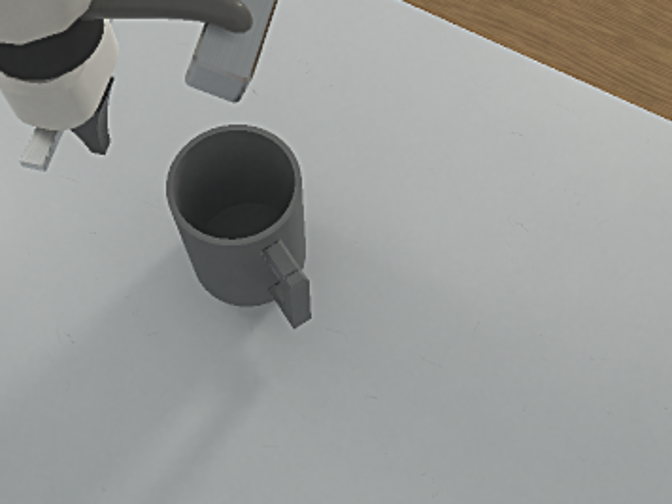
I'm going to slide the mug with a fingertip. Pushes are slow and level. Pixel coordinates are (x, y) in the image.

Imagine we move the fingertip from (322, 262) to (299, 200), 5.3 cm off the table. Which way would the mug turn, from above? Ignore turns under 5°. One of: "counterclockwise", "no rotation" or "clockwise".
counterclockwise
